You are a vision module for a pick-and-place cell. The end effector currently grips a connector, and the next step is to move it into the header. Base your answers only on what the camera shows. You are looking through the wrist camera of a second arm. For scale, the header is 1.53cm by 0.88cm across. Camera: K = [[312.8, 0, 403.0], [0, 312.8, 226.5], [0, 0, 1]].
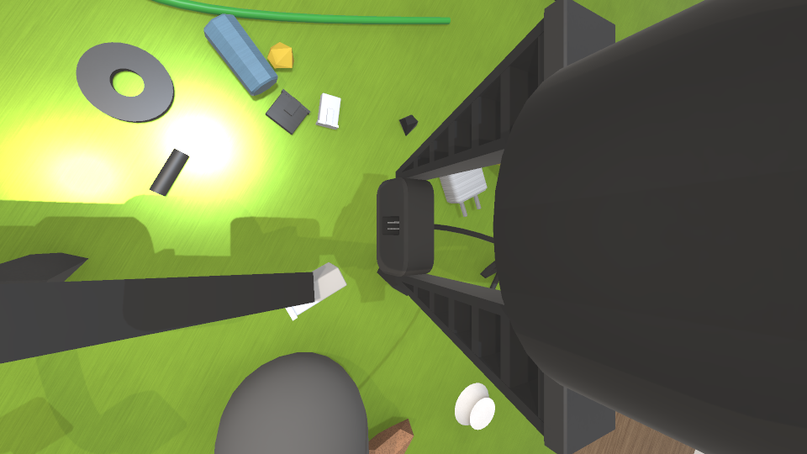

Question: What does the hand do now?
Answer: Swing the connector's back end 27° up in the image and 11° towards the camera, pivoting on its leading end. Shift the connector 19.9 mm up in the image. Then slide it straight in.
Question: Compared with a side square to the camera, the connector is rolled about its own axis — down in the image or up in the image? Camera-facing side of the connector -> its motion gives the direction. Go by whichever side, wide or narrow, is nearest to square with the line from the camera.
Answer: Down
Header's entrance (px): (390, 225)
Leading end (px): (337, 272)
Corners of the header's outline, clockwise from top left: (382, 216), (399, 215), (399, 235), (382, 234)
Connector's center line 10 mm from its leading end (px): (316, 285)
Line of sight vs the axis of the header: 58°
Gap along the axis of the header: 26.7 mm
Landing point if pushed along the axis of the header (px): (391, 268)
